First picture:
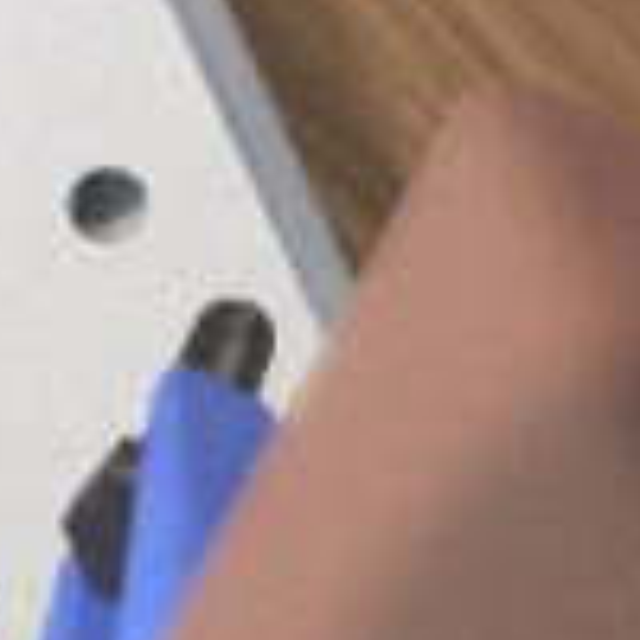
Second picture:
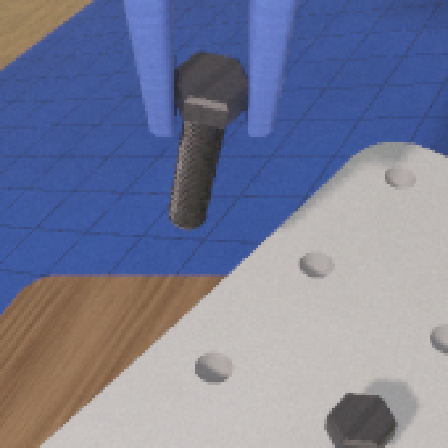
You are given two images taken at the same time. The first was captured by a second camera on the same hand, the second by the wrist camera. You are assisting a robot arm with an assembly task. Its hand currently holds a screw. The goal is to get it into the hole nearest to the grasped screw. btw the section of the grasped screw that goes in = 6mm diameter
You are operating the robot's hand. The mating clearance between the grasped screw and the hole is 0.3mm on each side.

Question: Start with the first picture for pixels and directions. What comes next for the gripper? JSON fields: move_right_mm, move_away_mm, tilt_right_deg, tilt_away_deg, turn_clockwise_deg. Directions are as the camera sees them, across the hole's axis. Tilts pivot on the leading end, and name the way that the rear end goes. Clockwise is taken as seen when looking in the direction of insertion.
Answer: {"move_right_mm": -8.9, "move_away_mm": -0.2, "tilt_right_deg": 12, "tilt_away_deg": -2, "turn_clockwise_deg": 0}
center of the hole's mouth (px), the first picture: [108, 206]
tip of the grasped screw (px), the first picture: [235, 334]
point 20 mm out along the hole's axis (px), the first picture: [107, 291]
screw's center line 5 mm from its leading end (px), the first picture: [223, 363]
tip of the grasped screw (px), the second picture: [187, 215]
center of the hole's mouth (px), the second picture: [213, 367]
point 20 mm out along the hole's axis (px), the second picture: [214, 293]
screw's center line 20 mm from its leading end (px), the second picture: [202, 132]
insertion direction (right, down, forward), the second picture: [0.00, 0.78, 0.63]
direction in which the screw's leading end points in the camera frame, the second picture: [-0.13, 0.66, 0.74]
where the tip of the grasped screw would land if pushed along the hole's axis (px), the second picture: [190, 330]
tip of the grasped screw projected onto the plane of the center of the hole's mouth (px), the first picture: [220, 202]

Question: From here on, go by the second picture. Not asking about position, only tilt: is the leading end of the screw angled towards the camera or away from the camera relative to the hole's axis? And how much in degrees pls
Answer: 10° away

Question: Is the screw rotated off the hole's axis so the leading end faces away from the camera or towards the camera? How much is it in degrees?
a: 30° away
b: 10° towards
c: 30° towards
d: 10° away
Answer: d

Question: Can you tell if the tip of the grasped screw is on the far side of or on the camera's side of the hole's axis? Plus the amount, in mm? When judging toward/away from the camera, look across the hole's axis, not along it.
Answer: 8 mm to the far side

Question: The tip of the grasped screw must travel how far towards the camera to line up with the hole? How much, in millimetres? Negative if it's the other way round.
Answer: 8
